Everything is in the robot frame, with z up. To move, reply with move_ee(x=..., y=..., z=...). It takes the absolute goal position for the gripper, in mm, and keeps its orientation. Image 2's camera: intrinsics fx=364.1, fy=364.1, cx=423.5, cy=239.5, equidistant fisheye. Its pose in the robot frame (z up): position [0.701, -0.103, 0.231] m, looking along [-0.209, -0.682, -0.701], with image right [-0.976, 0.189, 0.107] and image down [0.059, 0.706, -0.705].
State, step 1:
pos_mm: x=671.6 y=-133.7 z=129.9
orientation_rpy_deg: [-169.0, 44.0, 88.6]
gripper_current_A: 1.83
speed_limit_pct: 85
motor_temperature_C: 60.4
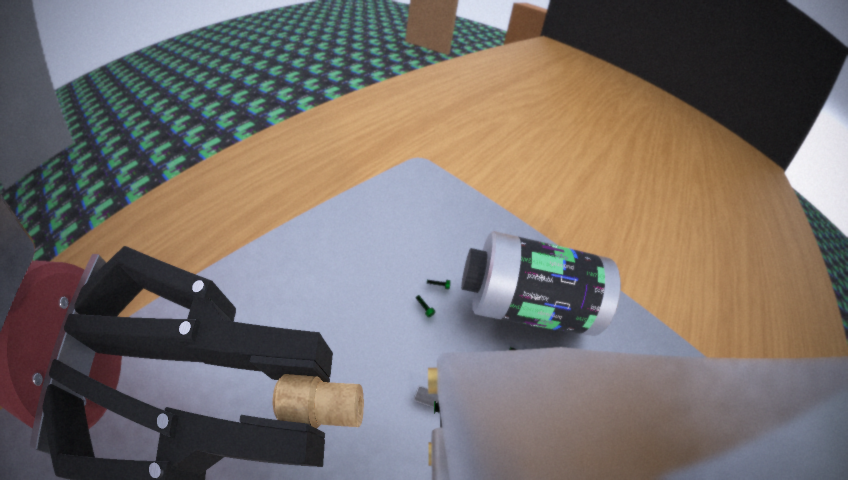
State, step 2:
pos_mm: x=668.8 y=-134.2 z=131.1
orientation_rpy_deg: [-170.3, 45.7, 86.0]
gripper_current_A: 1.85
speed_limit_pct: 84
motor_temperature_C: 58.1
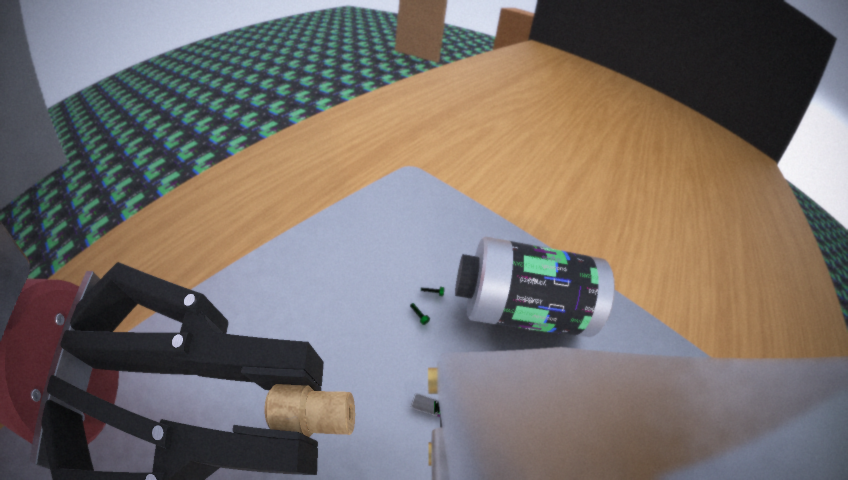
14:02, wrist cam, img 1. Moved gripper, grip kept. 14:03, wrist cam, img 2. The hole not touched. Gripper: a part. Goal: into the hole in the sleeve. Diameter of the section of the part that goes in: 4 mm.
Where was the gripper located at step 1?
x=671.6 y=-133.7 z=129.9

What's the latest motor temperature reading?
58.1 C

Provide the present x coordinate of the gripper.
668.8 mm

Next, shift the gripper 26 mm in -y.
move_ee(x=668.8, y=-160.2, z=131.1)
